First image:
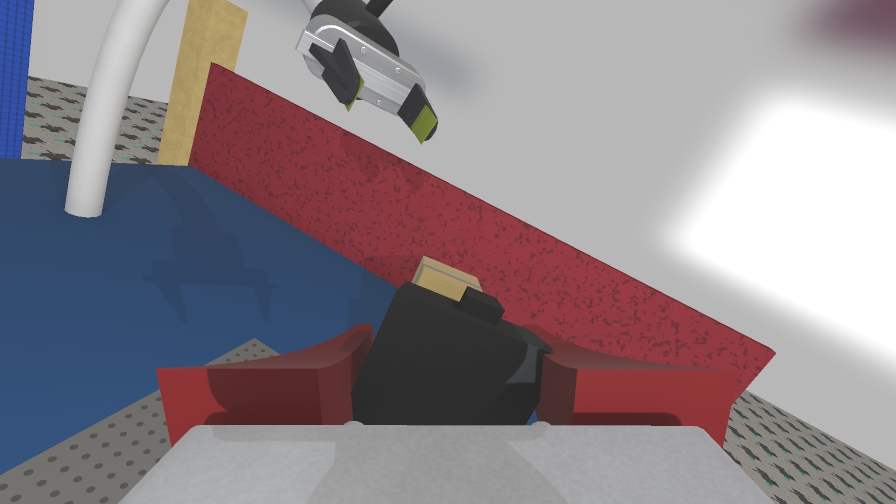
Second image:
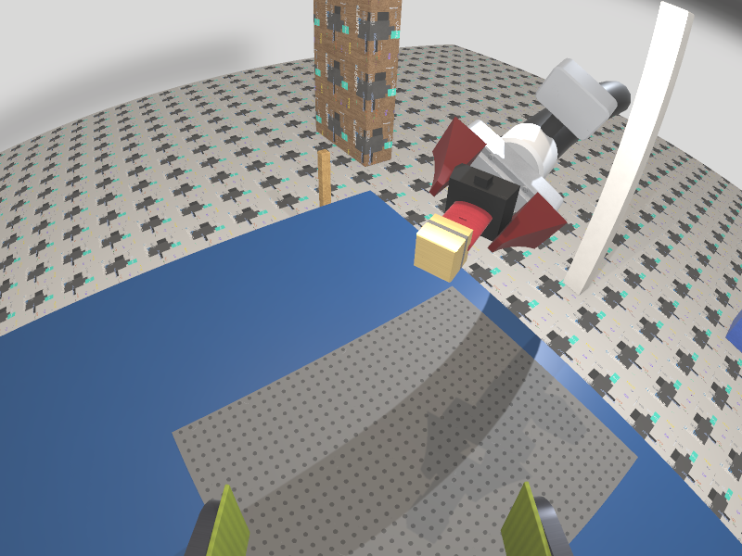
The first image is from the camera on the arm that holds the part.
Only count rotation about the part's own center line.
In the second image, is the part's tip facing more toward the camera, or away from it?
toward

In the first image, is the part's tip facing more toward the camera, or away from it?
away

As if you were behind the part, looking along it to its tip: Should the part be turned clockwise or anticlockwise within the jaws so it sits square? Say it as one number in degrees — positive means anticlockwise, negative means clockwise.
24

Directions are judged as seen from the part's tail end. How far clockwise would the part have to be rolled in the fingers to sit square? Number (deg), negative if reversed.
-24

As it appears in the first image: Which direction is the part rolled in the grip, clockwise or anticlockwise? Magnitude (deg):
24° clockwise
